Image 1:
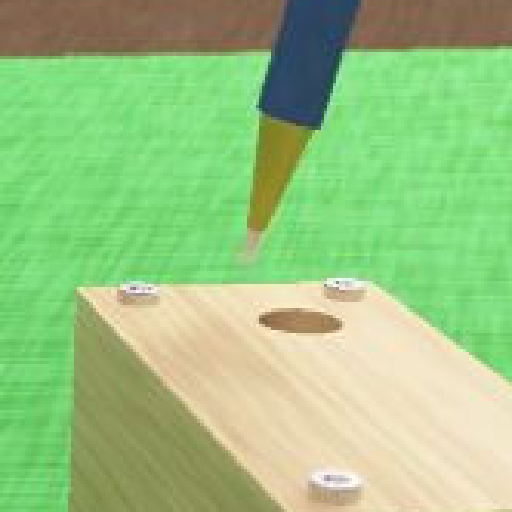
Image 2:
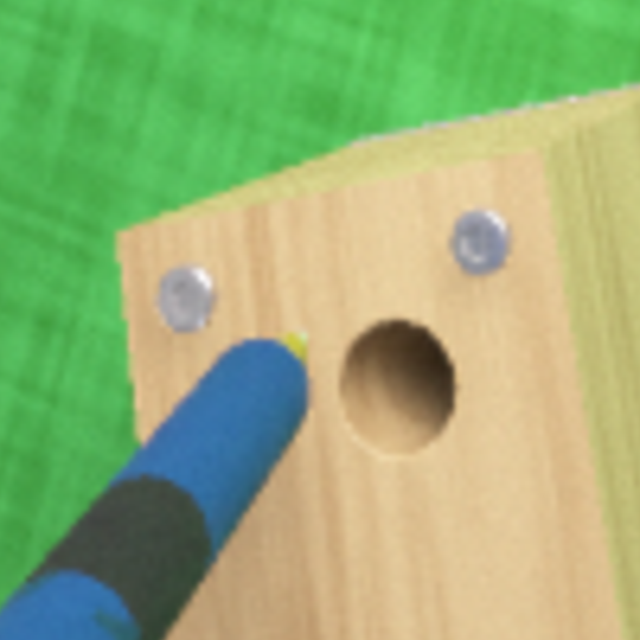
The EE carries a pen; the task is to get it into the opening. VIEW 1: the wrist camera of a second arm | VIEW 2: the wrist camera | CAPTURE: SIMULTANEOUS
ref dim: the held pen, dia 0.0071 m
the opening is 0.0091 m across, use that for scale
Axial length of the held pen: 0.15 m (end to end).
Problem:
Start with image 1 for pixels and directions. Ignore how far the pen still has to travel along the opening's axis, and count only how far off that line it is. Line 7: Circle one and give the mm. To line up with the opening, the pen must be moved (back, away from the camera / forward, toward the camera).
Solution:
Forward, toward the camera, 3.2 mm
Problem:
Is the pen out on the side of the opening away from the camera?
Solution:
Yes
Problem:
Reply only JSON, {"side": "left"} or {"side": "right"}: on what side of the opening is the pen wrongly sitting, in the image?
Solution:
{"side": "left"}
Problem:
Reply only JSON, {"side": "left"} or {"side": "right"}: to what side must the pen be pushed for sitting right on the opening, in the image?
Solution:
{"side": "right"}
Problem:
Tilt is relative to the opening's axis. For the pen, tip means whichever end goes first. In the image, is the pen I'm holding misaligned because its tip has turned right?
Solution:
No
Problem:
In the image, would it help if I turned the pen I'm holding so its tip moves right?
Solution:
Yes
